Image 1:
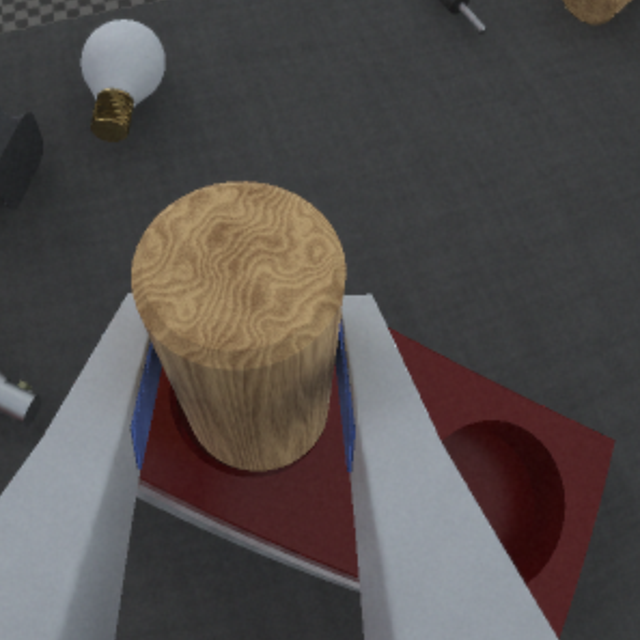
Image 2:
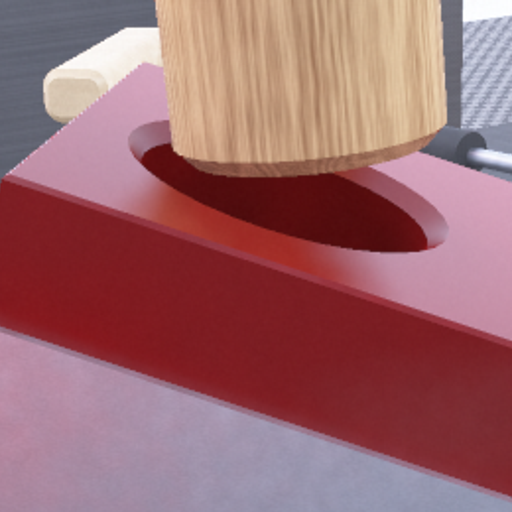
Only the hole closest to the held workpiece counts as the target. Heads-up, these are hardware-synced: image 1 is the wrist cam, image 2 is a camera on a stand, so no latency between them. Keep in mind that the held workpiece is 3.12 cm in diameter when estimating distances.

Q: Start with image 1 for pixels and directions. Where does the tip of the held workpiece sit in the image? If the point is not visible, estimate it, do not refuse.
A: (258, 406)
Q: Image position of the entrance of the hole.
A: (251, 396)
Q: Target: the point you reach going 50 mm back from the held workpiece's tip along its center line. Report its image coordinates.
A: (244, 318)
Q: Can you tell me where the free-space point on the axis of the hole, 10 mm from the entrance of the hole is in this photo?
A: (264, 391)
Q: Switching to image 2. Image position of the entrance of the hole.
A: (290, 182)
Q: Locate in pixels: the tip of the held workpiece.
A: (310, 149)
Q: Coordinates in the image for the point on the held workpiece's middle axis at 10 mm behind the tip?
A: (302, 59)
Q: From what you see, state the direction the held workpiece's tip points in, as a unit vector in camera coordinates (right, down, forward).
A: [0.10, 0.90, 0.42]
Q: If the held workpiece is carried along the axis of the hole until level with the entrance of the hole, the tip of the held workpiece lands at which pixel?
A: (298, 192)
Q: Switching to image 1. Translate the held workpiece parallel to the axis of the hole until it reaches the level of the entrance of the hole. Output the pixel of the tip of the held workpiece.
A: (251, 409)
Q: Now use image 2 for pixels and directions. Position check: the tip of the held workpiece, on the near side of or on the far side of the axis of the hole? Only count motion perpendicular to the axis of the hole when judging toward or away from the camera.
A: Near side
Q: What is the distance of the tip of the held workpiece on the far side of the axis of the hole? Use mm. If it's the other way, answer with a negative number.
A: -2.8
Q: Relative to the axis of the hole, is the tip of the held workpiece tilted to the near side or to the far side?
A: Near side
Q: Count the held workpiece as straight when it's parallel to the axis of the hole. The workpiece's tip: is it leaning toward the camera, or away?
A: toward
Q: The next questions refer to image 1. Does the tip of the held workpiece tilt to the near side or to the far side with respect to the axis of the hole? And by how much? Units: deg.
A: Far side, 14 degrees
